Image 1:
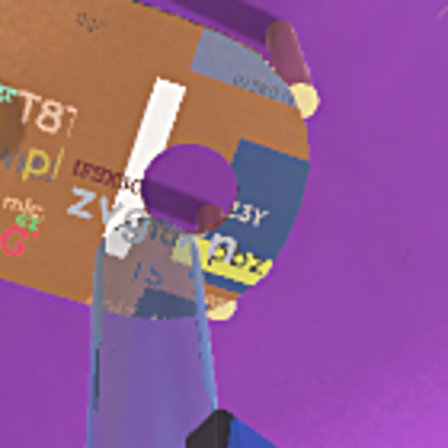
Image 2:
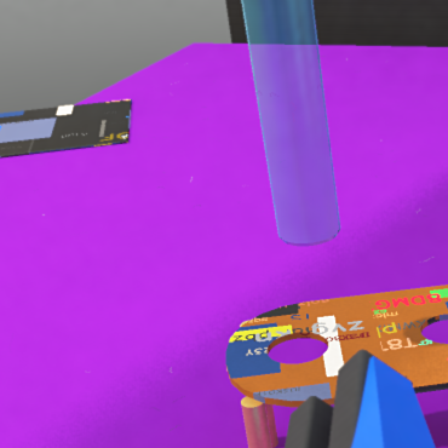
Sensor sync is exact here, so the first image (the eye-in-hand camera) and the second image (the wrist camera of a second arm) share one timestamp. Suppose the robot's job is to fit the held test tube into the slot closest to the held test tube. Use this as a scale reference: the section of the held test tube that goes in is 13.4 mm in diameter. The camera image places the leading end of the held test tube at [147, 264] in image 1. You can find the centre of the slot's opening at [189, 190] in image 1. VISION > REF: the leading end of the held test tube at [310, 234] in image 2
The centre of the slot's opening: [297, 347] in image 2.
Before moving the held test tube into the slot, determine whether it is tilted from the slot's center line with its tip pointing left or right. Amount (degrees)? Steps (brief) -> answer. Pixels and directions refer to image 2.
Tip at [310, 234]
30 mm back along its center line: [290, 97]
If it were straight, that would be at [294, 97]
The difference has a component of 3.7 px left
At about 5.03 px/mm, that's 3.7 / 5.03 = 0.7 mm
Its tail end leans asin(0.7 / 30) = 1° that way, so its tip points right
Answer: 1° right

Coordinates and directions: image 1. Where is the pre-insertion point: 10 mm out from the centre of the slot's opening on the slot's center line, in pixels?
[190, 217]

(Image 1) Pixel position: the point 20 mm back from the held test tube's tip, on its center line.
[150, 339]

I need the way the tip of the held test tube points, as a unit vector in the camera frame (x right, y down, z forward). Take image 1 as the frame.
[-0.09, -0.52, 0.85]

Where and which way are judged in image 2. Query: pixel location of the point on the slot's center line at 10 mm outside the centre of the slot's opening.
[292, 308]

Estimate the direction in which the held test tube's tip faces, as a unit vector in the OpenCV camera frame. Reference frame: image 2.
[0.07, 0.87, 0.48]

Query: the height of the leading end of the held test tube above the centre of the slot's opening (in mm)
26.6

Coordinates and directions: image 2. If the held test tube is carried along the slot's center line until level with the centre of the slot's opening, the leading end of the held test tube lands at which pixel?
[322, 341]

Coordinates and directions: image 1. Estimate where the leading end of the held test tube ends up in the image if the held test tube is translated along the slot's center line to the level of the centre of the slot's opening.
[148, 187]

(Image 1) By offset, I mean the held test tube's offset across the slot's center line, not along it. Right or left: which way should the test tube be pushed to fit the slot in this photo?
It should be pushed to the right.

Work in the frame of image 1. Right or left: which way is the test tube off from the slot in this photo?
It's off to the left.
